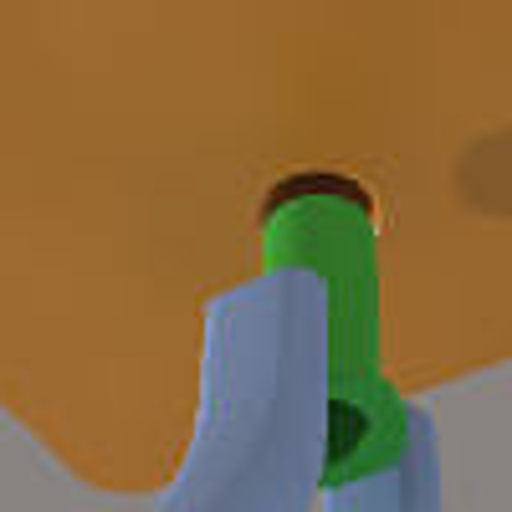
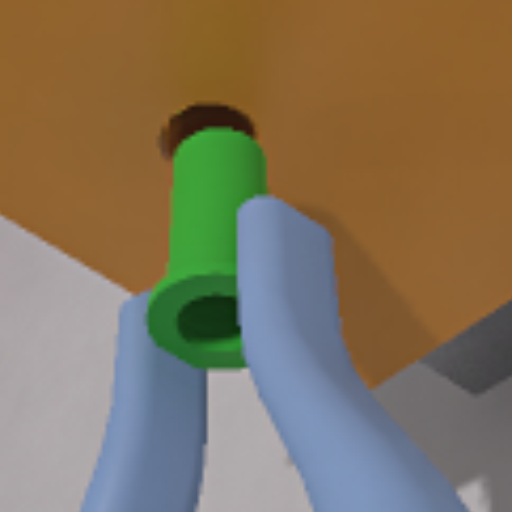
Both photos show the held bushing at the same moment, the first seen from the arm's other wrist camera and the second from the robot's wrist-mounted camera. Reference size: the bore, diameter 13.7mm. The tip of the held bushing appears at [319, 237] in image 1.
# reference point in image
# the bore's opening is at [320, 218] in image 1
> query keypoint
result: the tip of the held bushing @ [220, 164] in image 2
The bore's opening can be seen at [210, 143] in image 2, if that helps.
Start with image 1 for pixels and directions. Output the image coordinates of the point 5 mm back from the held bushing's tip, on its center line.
[319, 265]
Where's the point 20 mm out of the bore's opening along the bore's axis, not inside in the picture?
[319, 332]
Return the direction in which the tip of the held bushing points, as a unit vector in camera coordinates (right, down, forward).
[0.09, -0.62, 0.78]
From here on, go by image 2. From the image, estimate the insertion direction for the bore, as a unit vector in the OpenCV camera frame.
[0.09, -0.61, 0.79]
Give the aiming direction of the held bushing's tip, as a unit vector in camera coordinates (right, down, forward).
[0.10, -0.62, 0.78]
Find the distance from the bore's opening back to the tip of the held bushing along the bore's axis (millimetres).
5
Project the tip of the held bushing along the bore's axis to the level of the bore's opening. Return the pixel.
[220, 140]
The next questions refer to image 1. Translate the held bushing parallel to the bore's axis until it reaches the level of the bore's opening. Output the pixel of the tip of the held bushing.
[320, 208]
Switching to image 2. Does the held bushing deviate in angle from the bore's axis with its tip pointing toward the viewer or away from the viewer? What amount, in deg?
0°
